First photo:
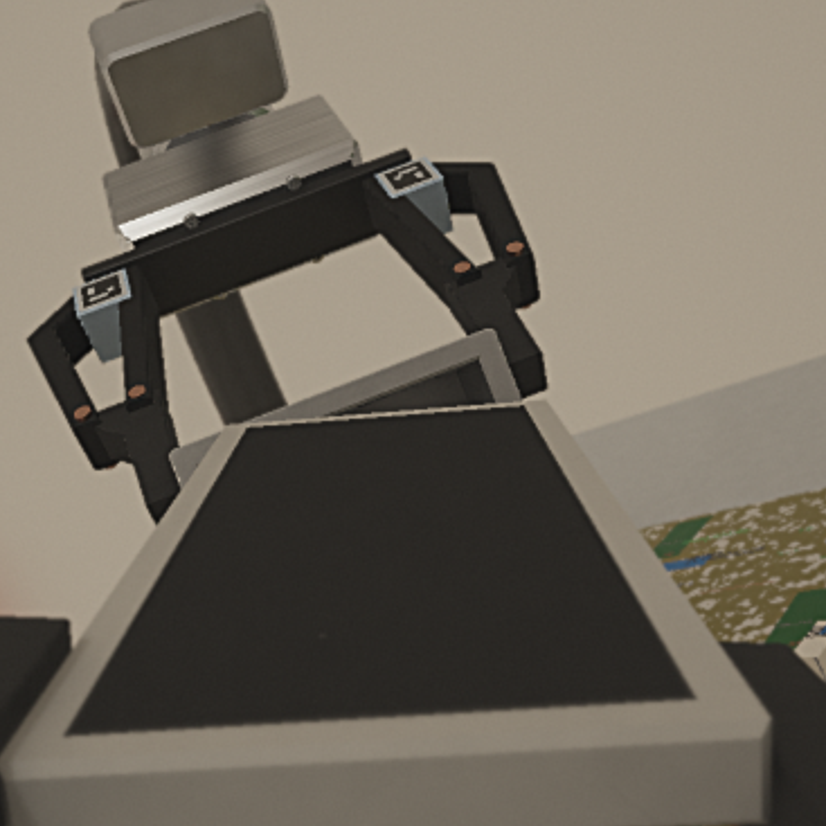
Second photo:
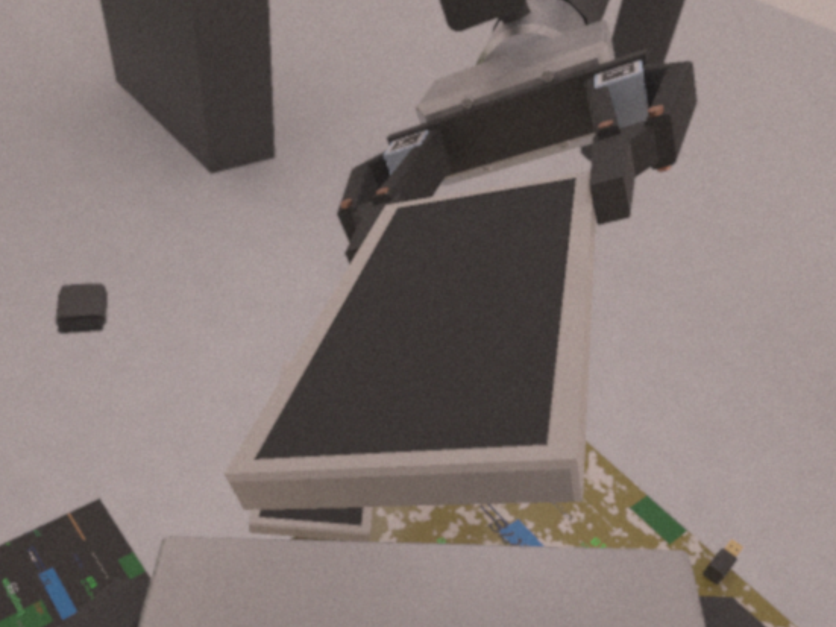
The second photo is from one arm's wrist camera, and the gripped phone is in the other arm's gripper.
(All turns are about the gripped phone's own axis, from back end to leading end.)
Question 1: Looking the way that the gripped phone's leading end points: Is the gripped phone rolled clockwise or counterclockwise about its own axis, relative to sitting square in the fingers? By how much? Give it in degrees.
6.2 deg counterclockwise
